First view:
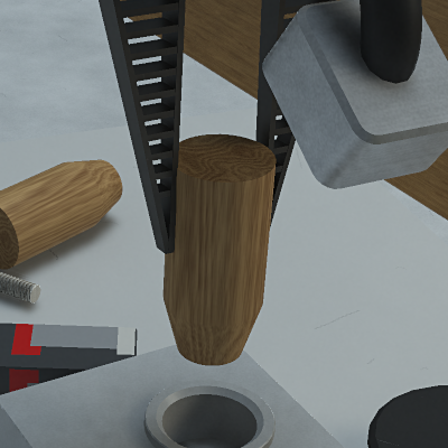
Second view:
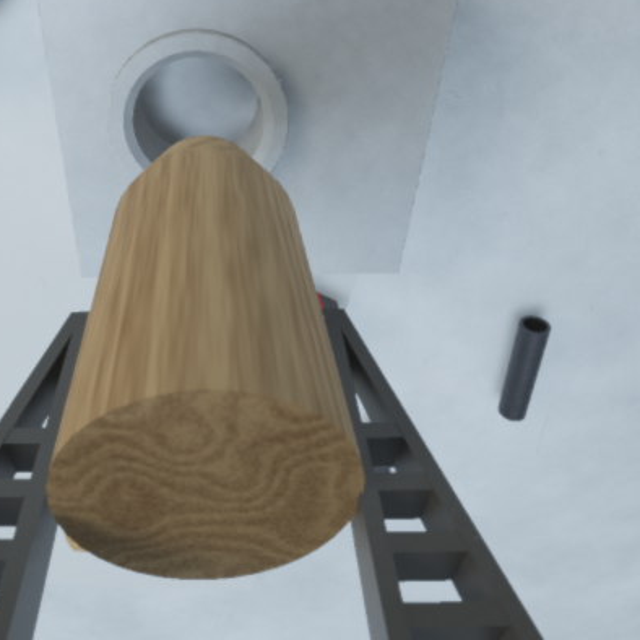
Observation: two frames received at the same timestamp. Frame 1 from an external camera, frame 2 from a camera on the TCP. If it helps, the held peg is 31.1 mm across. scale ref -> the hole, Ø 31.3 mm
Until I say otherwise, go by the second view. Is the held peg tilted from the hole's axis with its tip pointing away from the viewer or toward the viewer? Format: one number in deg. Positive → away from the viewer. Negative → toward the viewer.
0
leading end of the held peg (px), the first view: [209, 346]
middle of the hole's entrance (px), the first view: [209, 417]
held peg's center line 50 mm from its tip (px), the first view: [219, 208]
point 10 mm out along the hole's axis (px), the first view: [211, 393]
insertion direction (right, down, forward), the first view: [-0.02, 0.85, 0.53]
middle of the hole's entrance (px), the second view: [198, 127]
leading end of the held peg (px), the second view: [205, 185]
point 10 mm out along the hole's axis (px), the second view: [198, 144]
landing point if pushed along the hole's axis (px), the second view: [205, 129]
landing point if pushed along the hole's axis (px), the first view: [204, 418]
